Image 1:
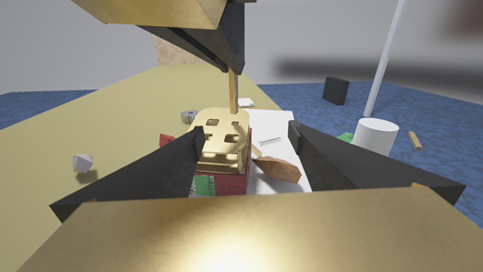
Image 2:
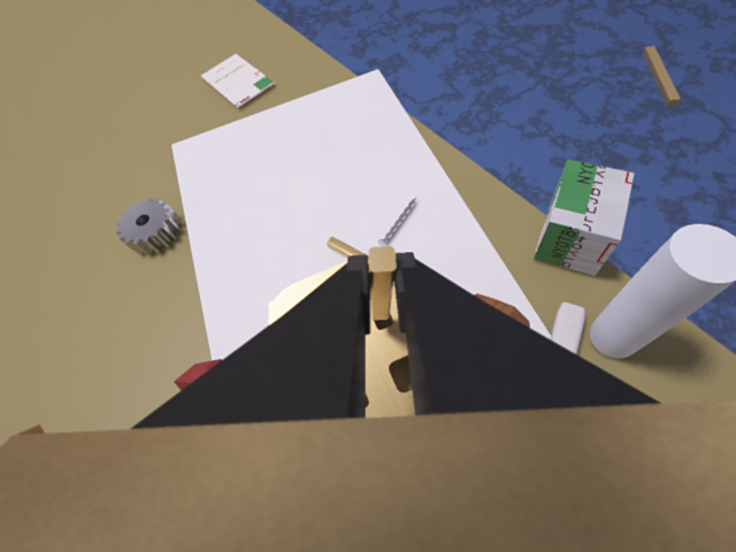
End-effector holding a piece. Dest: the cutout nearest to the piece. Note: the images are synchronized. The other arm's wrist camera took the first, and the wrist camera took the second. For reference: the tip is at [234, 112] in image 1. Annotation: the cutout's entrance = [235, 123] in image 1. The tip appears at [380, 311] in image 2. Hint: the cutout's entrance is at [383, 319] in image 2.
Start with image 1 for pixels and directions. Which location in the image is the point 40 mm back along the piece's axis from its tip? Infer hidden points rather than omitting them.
[233, 77]
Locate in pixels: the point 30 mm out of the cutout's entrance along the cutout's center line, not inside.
[233, 100]
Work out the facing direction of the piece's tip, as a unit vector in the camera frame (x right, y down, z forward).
[0.00, 0.79, 0.62]
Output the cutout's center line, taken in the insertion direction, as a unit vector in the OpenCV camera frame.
[0.03, 0.78, 0.62]
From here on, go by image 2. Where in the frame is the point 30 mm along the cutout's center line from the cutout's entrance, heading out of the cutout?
[382, 305]
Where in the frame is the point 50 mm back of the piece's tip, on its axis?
[381, 275]
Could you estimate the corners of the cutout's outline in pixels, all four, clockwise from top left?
[370, 314], [387, 307], [395, 324], [378, 331]
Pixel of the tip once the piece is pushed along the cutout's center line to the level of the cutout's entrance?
[380, 317]
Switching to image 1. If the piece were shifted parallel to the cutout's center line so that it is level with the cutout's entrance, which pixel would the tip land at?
[234, 122]
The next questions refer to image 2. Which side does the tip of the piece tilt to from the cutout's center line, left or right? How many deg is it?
left, 1 degree
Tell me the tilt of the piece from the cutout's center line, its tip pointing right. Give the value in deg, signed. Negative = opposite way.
-1
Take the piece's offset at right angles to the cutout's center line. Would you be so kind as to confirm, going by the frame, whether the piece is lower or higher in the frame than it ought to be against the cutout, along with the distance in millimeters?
Higher, 1 mm
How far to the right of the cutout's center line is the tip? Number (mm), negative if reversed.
-1
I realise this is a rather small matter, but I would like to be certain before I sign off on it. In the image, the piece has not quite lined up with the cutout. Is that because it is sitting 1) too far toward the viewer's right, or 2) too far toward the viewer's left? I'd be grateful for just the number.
2
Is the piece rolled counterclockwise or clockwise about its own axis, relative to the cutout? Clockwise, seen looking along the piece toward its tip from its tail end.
clockwise
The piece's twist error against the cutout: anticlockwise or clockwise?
The twist error is clockwise.
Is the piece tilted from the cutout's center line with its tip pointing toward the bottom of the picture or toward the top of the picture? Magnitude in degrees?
down, 1 degree
